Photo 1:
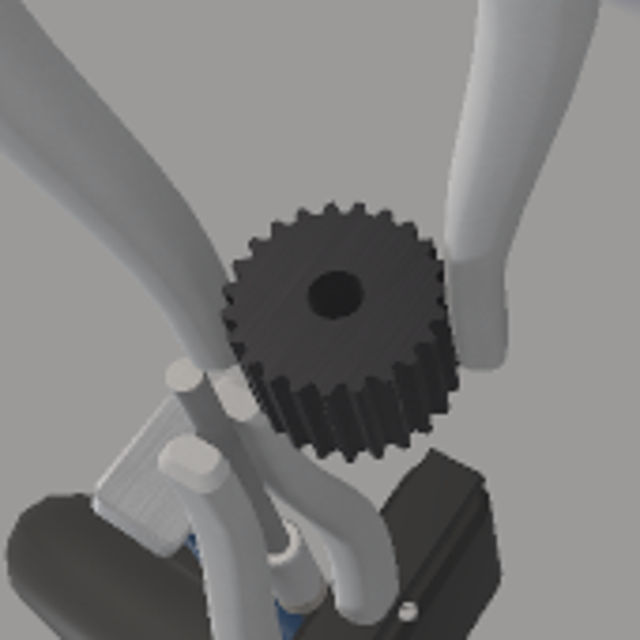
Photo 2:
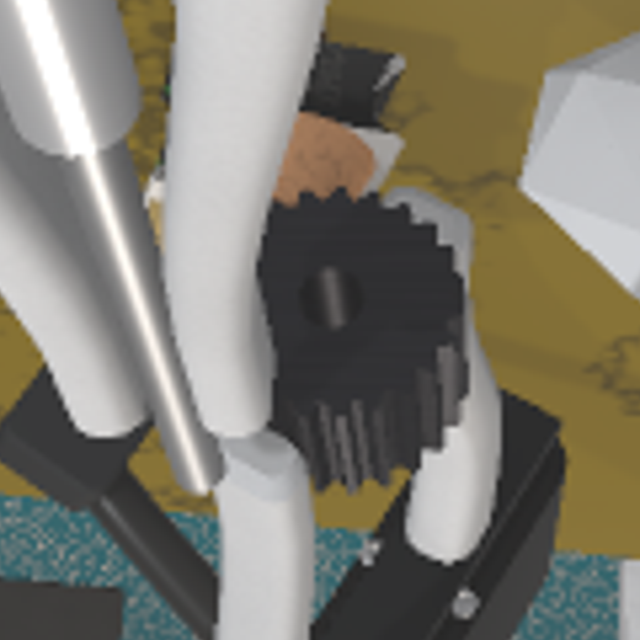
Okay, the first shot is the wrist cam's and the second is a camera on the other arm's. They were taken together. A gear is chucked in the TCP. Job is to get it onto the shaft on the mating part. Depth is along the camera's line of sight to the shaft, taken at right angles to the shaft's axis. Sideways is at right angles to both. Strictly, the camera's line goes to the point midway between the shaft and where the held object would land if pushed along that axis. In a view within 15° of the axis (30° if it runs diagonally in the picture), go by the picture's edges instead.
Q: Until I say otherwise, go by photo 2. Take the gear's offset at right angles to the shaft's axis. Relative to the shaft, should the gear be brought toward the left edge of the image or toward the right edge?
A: It should be brought toward the left edge.
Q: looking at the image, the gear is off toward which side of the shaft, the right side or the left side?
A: the right side
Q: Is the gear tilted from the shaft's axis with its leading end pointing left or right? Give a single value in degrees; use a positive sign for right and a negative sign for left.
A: 0
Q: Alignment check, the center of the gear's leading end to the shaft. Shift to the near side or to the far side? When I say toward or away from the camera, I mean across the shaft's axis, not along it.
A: near side
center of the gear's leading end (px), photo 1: (358, 368)
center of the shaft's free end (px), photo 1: (184, 374)
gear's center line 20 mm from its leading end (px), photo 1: (336, 298)
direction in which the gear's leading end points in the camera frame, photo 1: [0.00, 0.45, 0.89]
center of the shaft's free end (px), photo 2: (200, 469)
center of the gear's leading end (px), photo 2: (331, 298)
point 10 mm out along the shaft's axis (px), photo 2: (212, 506)
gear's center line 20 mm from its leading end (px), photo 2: (344, 379)
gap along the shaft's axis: 0.2 mm
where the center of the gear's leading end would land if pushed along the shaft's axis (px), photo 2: (331, 297)
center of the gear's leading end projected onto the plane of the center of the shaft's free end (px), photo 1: (358, 369)
